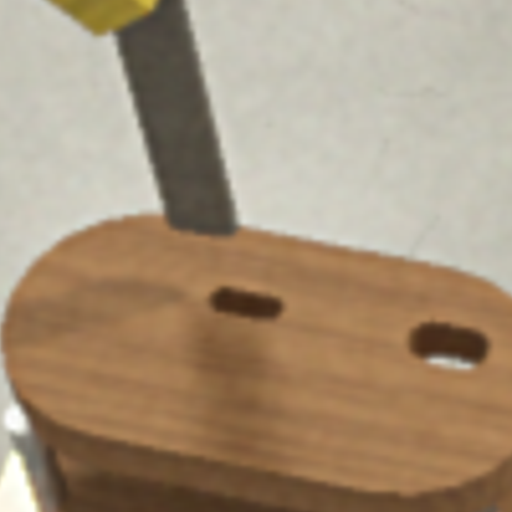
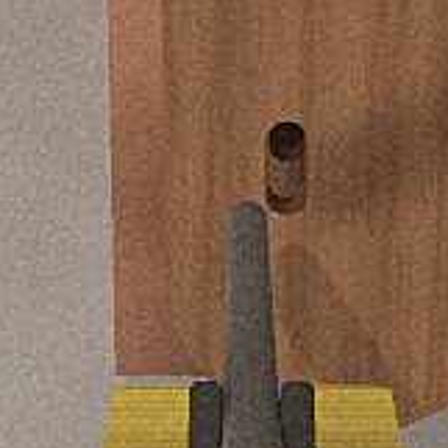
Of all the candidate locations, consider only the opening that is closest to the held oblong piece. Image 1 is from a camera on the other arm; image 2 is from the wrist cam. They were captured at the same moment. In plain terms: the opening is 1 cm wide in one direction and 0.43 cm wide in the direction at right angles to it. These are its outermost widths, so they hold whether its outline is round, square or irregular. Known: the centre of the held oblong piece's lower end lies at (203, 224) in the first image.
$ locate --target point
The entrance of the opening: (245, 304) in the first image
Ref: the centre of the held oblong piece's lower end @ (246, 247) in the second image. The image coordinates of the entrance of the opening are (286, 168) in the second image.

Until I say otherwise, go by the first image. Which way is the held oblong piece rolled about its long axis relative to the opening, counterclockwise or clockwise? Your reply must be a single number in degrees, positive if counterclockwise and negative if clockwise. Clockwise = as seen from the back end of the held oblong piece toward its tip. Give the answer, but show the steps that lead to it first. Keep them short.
Across its tip, its midline runs from (167, 218) to (239, 230)
Matched to the opening, that would run from (167, 218) to (239, 230)
So it's rolled about 0°
=> 0
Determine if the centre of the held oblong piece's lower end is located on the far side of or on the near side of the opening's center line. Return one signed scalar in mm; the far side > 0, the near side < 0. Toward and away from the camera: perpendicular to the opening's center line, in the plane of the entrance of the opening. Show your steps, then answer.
The first image: tip at (203, 224), opening at (245, 304)
The second image: tip at (246, 247), opening at (286, 168)
Let g be the gap along the axis, d the offset away from the first image's camera, and s the offset to the right in the first image
s ≈ -3.4 mm
In the first image it looks 10.5 mm out along the axis: 0.67 g + 0.75 d + 0.01 s = 10.5
In the second image it looks -3.9 mm across the axis (right is positive): -0.9 d - 0.43 s = -3.9
Solving: g = 9.1 mm, d = 6.0 mm
=> 6.0
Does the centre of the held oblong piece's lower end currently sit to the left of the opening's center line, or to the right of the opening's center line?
left
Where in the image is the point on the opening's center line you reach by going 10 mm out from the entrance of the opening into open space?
(236, 250)
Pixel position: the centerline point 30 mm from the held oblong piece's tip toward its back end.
(156, 45)
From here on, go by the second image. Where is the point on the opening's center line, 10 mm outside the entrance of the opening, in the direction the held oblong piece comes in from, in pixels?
(286, 193)
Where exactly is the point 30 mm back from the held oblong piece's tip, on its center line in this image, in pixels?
(249, 371)
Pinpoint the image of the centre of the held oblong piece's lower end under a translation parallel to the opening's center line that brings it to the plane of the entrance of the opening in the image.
(249, 221)
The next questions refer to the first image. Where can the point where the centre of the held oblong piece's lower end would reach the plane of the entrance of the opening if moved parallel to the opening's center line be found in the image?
(212, 273)
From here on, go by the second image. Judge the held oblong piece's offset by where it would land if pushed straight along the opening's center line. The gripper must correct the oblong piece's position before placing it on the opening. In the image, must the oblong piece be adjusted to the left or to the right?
To the right
